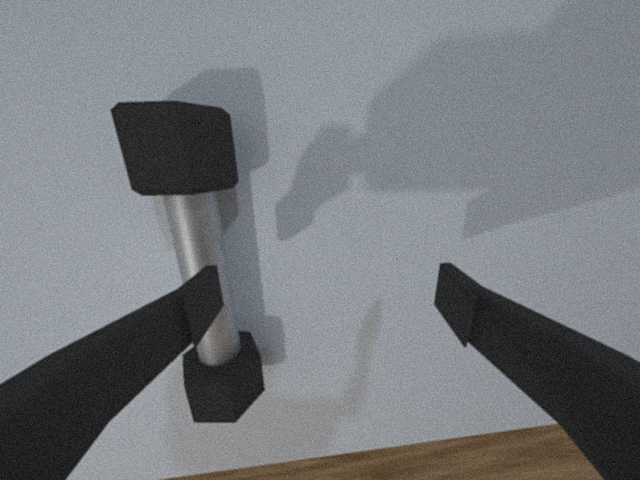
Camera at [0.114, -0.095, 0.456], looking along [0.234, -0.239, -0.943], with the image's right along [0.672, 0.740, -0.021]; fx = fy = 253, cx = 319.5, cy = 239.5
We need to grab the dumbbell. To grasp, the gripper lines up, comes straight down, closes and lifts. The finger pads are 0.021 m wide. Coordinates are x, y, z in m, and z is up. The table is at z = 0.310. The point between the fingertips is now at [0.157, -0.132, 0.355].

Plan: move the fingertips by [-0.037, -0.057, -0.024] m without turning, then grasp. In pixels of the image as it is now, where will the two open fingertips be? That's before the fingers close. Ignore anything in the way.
[121, 279] and [293, 277]

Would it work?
Yes.
